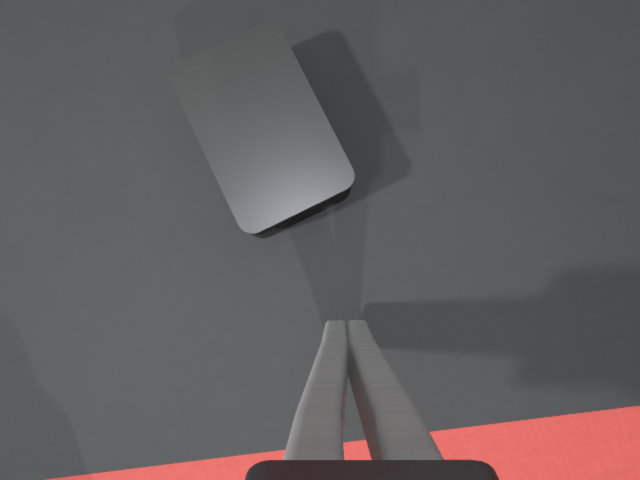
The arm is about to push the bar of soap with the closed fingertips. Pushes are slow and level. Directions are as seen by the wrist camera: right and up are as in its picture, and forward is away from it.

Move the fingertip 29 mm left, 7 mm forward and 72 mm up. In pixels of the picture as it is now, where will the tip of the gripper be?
(287, 193)

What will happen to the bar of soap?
It slides along with almost no turn.
